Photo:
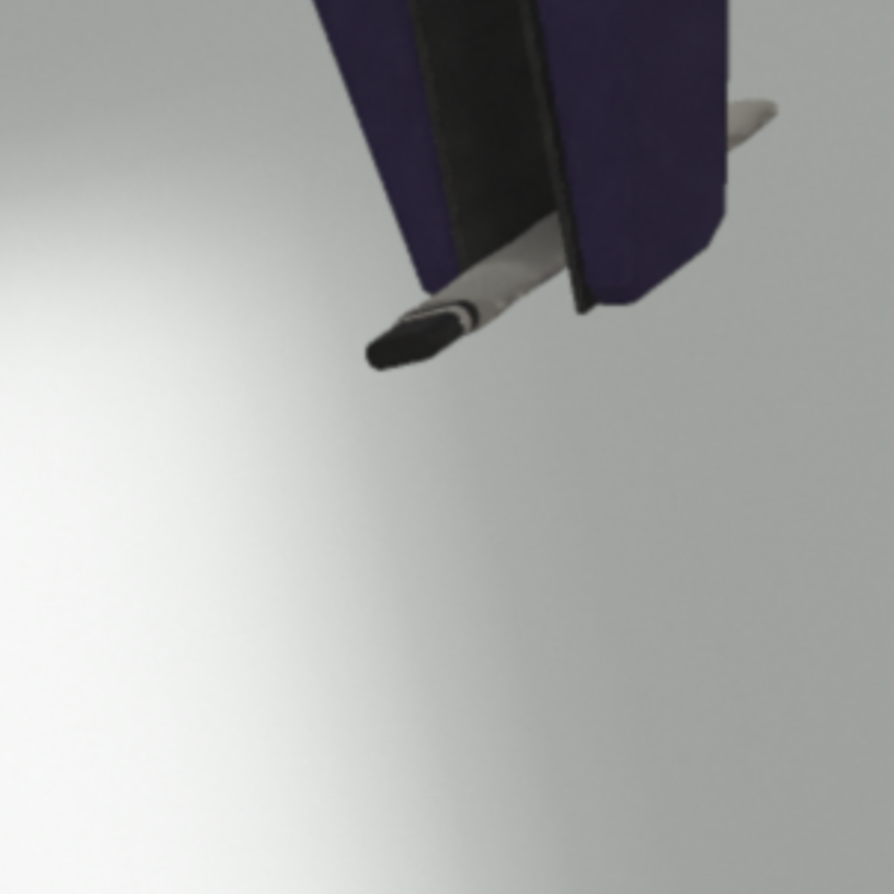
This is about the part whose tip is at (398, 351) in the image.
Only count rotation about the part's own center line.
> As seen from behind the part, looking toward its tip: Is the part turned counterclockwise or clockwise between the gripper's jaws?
clockwise

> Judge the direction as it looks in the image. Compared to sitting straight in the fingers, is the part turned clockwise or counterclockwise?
counterclockwise

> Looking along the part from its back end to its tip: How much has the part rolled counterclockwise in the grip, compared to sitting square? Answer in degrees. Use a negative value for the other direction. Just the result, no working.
-11

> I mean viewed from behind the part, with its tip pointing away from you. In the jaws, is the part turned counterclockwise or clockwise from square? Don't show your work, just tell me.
clockwise
